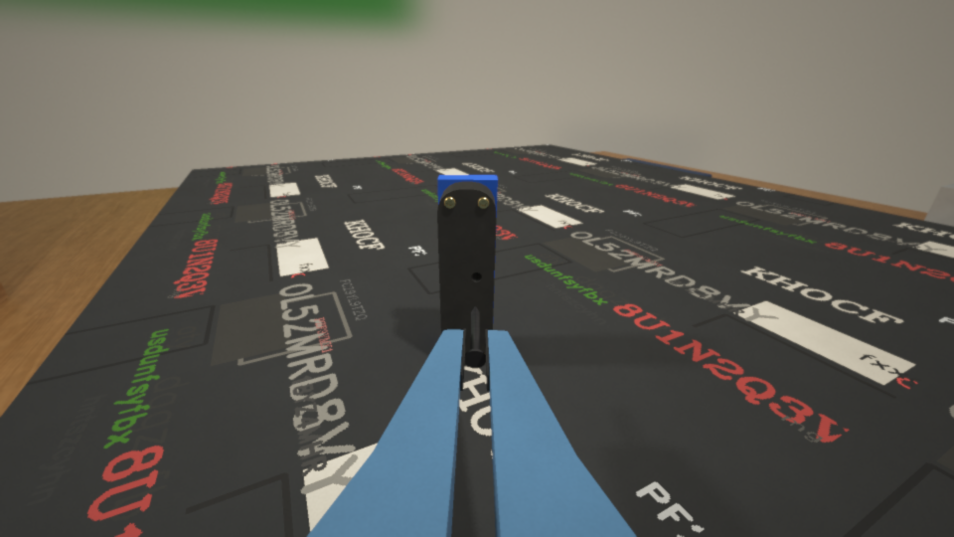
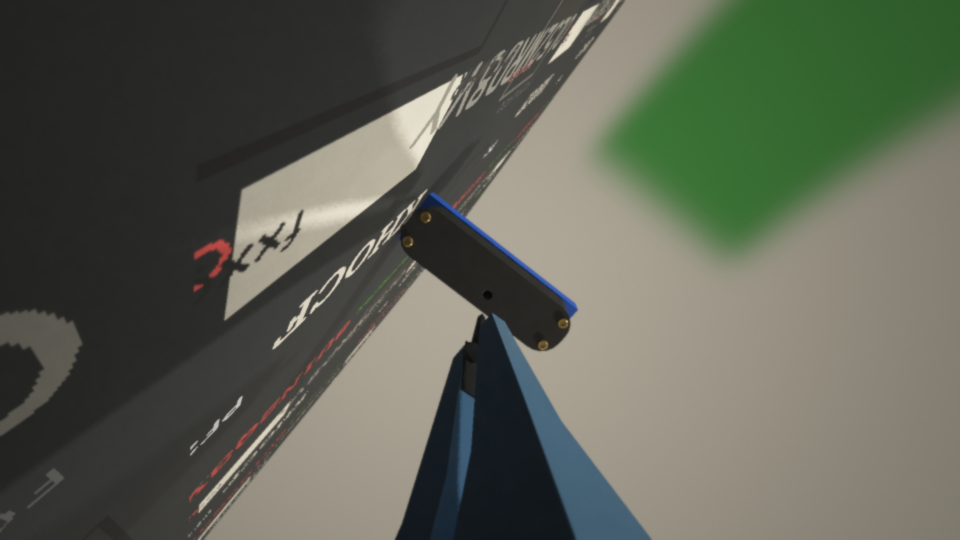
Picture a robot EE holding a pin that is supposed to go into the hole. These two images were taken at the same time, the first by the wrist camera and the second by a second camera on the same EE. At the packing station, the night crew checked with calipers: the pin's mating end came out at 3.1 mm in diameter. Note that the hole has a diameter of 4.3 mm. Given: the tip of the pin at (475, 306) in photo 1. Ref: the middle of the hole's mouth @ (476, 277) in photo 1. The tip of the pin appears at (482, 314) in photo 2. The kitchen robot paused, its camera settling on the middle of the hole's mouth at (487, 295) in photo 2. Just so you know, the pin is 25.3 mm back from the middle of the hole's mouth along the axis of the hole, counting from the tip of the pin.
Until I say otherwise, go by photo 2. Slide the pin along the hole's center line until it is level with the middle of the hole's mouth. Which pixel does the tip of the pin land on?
(487, 294)

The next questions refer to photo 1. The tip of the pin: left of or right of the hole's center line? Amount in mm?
0 mm

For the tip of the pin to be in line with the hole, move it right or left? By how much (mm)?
0 mm

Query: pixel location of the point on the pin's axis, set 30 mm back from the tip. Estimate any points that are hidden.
(475, 353)

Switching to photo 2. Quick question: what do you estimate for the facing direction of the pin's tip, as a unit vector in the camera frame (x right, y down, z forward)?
[0.11, -0.25, 0.96]

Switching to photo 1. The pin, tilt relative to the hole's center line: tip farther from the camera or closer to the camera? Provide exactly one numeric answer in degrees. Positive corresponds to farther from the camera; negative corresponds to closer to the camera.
0

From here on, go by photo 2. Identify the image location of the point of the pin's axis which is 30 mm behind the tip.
(474, 348)

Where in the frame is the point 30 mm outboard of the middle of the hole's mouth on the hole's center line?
(481, 319)

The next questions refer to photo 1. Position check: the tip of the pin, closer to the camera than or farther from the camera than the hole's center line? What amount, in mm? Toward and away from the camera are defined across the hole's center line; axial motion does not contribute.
0 mm

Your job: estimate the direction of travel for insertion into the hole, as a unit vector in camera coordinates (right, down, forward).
[0.02, -0.42, 0.91]

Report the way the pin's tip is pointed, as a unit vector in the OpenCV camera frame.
[0.01, -0.41, 0.91]

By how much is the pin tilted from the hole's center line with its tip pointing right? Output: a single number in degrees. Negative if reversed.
0

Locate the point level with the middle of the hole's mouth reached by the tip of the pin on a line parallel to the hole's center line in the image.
(475, 277)

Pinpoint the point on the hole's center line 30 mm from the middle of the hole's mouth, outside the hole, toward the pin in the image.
(476, 312)
